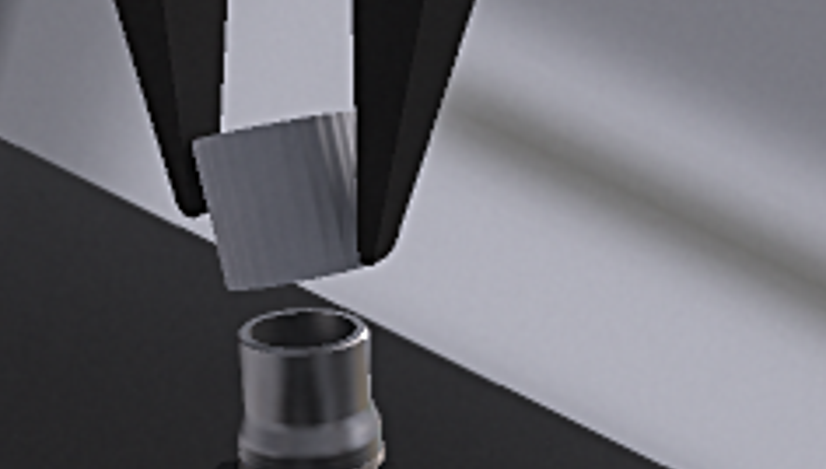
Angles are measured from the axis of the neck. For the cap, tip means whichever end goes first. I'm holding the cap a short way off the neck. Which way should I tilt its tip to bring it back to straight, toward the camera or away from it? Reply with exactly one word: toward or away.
away

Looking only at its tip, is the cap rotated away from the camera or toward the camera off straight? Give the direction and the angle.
Toward the camera, 11°

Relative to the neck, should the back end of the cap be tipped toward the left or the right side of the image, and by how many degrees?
Toward the right side, 9 degrees

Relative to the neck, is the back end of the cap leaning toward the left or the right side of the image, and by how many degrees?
Toward the left side, 9 degrees

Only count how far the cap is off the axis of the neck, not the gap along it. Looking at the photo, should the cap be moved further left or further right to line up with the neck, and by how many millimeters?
Further left, 1.3 mm

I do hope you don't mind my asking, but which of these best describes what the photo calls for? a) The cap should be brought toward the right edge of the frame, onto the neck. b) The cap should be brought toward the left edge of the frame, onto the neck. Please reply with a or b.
b

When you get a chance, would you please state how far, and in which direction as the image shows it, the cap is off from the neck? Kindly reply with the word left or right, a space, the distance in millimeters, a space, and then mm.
right 1.3 mm
